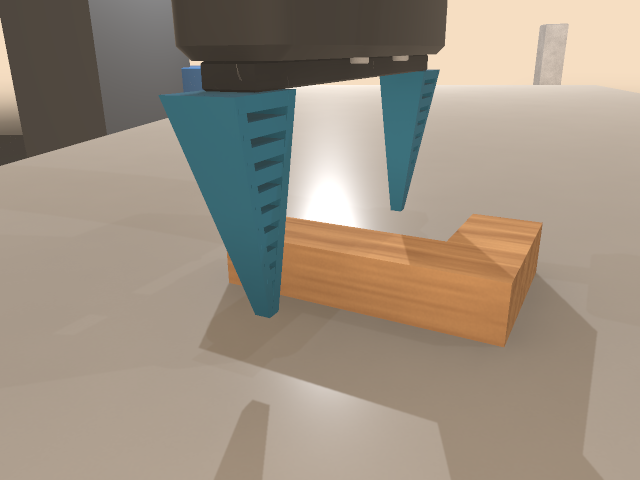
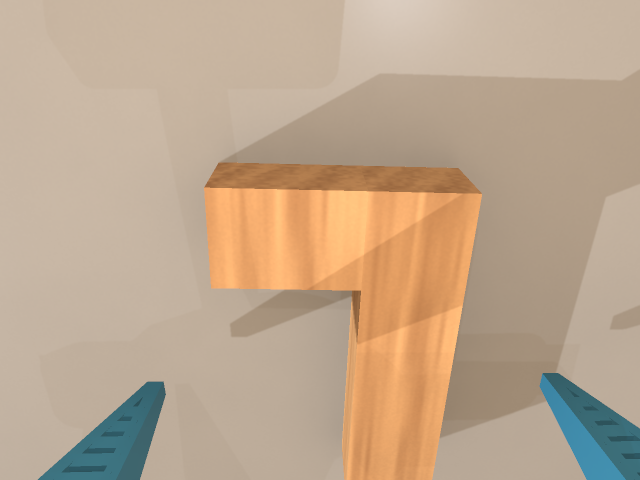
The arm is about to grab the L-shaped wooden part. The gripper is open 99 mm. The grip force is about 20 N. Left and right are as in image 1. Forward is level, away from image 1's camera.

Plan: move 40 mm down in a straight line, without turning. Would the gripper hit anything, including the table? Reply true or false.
true
